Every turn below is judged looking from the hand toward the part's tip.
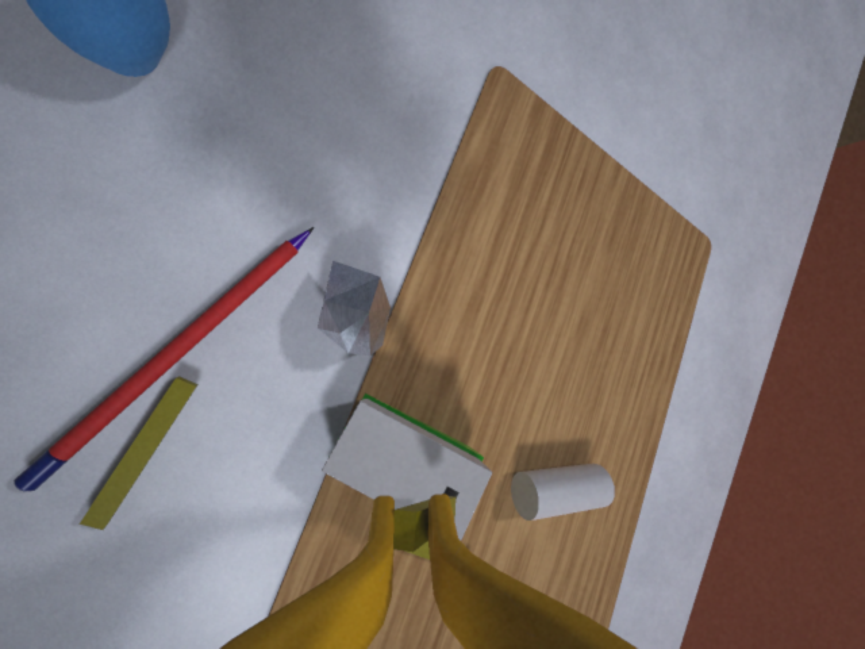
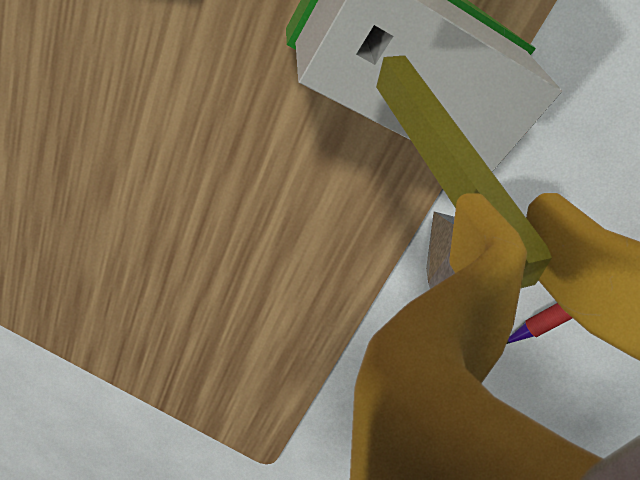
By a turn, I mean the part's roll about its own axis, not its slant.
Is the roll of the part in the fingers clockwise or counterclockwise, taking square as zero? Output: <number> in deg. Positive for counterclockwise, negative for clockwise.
-6

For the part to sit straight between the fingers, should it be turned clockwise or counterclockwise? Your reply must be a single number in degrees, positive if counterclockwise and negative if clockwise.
6
